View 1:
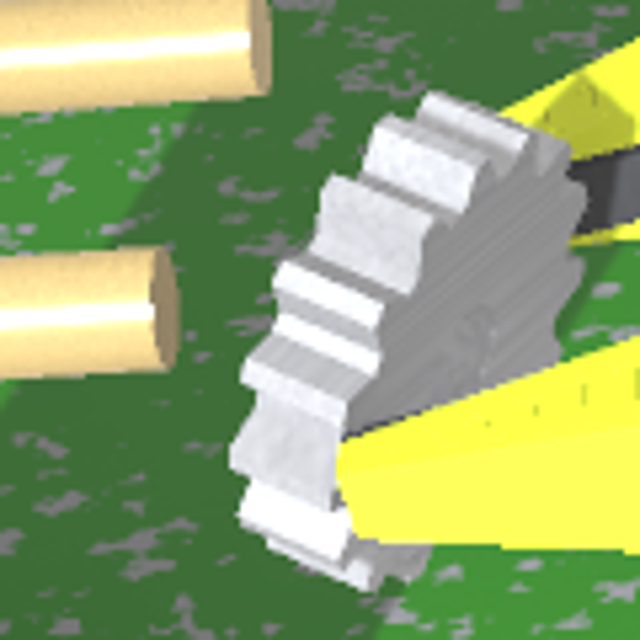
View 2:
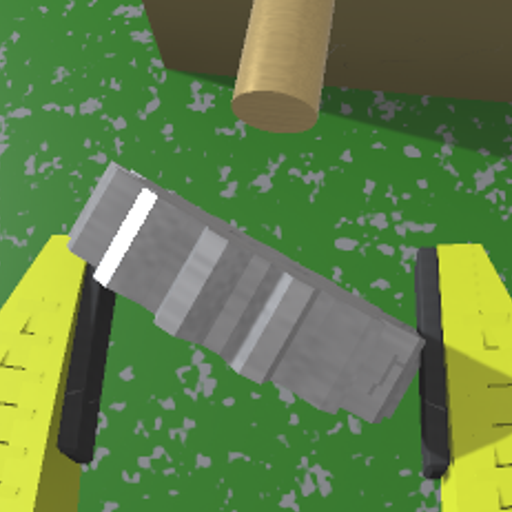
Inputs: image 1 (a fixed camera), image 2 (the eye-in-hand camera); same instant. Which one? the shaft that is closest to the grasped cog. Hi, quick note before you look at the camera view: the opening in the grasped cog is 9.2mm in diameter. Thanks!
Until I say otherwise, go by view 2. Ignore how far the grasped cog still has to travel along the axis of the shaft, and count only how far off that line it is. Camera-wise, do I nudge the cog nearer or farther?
nearer

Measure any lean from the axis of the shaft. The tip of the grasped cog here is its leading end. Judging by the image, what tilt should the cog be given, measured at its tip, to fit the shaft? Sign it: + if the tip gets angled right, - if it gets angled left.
-20°

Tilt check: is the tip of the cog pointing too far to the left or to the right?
right

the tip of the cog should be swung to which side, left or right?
left

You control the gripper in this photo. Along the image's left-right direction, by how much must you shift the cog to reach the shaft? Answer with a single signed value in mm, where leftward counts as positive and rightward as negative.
+2 mm

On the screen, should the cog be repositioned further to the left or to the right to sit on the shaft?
It should be repositioned further to the left.

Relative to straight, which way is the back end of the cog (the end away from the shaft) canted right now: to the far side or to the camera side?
Far side
